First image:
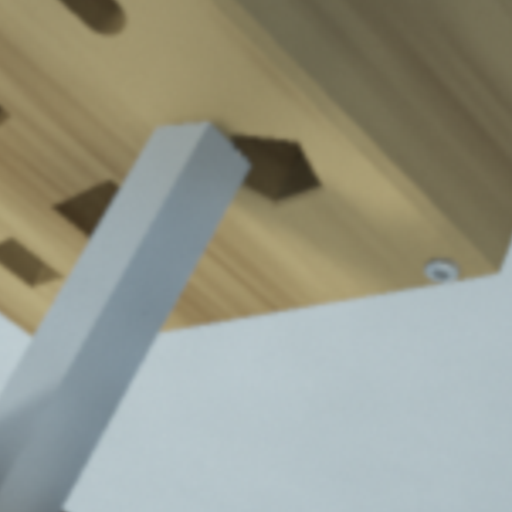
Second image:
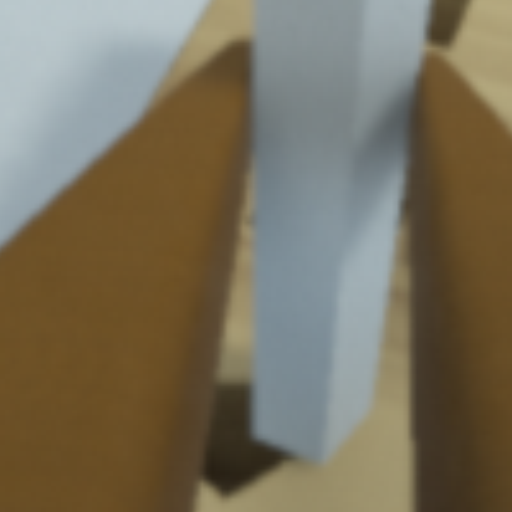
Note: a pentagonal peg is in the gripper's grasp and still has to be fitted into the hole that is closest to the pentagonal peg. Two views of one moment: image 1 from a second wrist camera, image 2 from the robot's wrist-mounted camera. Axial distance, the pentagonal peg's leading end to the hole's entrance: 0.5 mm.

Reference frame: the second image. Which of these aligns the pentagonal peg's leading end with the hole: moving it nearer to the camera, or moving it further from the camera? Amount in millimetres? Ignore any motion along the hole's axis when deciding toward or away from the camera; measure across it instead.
2 mm nearer
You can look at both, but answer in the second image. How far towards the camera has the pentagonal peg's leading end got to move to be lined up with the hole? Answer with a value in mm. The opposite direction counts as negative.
2
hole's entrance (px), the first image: (267, 170)
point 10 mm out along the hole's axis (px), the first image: (242, 222)
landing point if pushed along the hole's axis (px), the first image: (203, 150)
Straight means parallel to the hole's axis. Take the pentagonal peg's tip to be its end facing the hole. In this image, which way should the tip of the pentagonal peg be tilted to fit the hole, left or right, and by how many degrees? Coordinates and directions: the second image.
Right, 2 degrees
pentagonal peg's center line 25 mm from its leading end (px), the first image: (130, 279)
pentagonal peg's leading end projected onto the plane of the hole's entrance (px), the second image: (307, 407)
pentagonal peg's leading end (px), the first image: (202, 152)
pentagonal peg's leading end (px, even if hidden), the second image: (307, 406)
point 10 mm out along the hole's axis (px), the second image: (227, 397)
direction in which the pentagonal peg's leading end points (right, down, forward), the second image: [-0.03, 0.70, 0.71]
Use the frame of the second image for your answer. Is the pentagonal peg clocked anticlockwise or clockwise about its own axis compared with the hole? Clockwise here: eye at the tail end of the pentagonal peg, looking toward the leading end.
anticlockwise
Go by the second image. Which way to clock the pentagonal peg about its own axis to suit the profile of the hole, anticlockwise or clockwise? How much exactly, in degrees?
17° clockwise
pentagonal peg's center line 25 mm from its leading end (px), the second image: (313, 311)
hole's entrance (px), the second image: (231, 431)
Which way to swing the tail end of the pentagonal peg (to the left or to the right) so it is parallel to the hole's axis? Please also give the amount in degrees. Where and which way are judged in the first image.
2° right
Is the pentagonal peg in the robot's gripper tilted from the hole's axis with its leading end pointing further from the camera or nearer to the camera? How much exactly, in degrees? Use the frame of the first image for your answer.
0°
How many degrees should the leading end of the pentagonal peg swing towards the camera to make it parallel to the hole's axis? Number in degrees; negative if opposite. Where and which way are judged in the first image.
0
